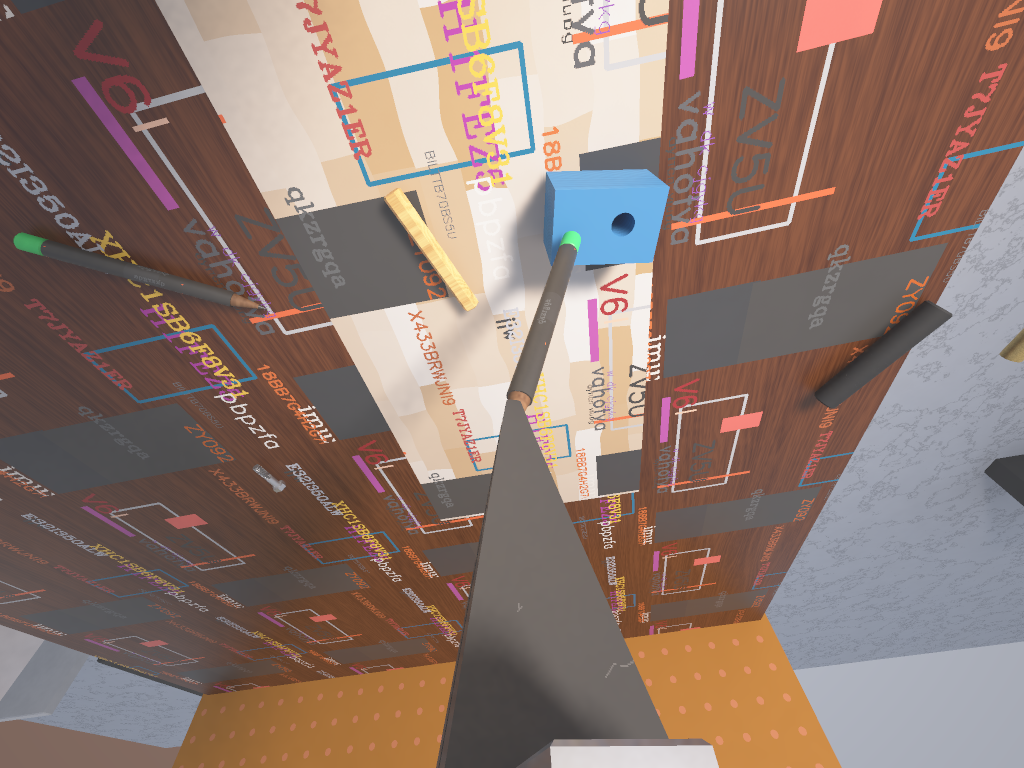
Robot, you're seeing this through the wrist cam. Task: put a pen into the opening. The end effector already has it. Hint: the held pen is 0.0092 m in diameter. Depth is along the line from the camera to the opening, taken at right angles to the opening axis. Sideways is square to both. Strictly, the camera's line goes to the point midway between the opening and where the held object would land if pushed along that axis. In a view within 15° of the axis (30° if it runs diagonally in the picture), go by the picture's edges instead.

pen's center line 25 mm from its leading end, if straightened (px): (581, 259)
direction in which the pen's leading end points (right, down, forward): [0.27, -0.75, 0.60]
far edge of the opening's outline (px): (628, 234)

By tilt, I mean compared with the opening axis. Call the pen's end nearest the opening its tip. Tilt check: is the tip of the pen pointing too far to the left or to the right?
right

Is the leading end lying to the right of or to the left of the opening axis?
left

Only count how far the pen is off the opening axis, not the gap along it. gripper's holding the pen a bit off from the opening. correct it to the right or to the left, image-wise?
to the right
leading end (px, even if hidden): (572, 238)
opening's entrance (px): (623, 224)
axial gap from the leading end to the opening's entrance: 3.3 mm
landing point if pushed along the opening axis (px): (570, 236)
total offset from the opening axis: 25.9 mm
